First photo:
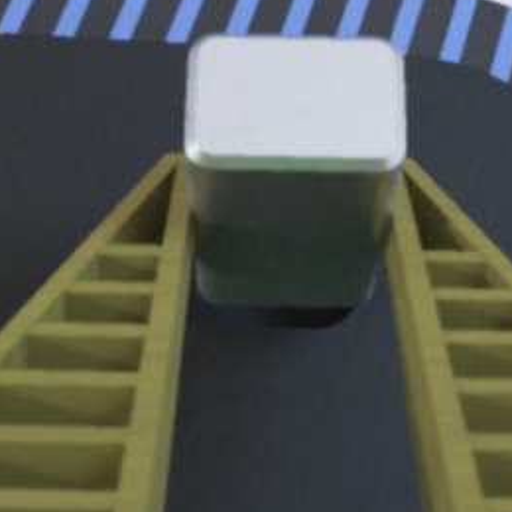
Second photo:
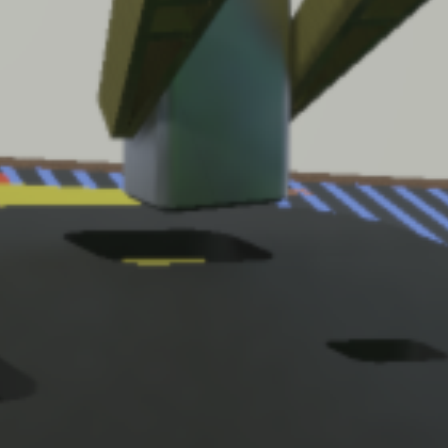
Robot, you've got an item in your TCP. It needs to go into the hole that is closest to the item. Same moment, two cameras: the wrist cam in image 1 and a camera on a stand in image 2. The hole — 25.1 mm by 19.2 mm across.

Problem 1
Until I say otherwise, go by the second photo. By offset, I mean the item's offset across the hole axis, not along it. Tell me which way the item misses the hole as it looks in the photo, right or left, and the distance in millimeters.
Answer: Right, 4 millimeters
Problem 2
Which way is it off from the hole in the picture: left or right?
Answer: Right
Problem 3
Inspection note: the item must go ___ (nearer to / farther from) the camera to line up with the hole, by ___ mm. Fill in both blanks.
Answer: Farther from, 1 mm
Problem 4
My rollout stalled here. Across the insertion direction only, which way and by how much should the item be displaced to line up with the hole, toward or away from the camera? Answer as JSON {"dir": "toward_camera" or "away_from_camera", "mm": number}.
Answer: {"dir": "away_from_camera", "mm": 1}
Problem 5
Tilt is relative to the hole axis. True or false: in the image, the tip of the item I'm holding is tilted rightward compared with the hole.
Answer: True
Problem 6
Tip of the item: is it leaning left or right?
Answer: Right.
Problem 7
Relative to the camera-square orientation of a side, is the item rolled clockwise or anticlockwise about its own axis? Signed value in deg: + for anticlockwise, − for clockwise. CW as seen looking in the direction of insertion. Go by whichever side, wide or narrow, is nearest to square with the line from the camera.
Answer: 28
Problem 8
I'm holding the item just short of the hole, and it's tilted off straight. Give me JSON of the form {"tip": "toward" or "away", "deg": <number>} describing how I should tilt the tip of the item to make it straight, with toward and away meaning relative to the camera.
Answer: {"tip": "toward", "deg": 2}
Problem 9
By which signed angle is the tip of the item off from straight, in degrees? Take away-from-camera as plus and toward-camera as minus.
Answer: +2°
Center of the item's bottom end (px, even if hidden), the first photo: [285, 251]
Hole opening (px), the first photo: [252, 246]
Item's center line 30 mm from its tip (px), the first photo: [293, 134]
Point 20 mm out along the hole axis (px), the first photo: [267, 176]
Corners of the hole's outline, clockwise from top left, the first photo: [148, 164], [359, 175], [361, 331], [138, 322]
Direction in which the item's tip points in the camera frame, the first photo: [-0.02, 0.46, 0.89]
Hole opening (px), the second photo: [167, 245]
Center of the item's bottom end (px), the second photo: [205, 199]
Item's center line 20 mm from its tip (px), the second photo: [207, 45]
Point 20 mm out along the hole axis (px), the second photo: [179, 93]
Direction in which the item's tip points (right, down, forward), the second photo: [0.00, 0.99, 0.13]
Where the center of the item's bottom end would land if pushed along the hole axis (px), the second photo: [201, 250]
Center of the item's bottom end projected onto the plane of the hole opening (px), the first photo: [280, 272]
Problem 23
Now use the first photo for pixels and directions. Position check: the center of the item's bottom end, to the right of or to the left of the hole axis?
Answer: Right
